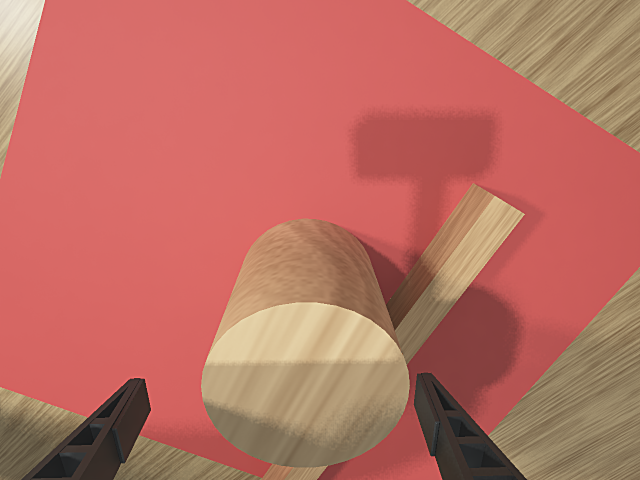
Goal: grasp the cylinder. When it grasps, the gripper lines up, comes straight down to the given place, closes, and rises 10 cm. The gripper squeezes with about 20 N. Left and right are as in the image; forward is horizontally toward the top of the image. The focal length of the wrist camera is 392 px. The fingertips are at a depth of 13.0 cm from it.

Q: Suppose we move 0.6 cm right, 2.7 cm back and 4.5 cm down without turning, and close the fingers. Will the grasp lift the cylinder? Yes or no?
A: No
